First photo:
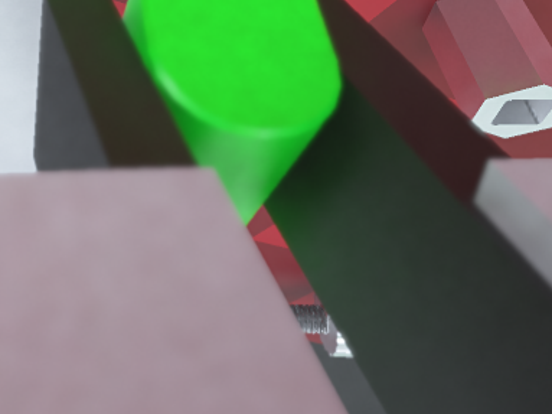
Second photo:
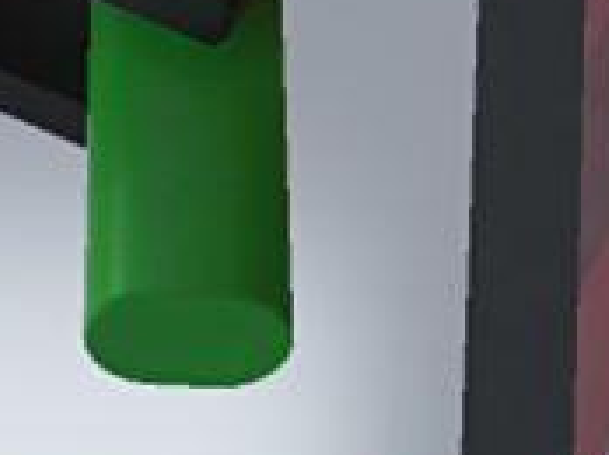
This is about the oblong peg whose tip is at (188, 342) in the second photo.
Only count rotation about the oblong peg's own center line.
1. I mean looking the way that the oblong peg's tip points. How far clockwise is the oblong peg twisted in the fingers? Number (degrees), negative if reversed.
+6
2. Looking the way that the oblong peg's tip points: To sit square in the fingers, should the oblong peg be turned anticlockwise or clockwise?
Anticlockwise
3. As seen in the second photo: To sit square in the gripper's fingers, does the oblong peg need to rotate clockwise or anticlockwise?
Clockwise
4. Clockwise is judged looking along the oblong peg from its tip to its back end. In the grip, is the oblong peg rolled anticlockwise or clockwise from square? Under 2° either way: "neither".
Anticlockwise
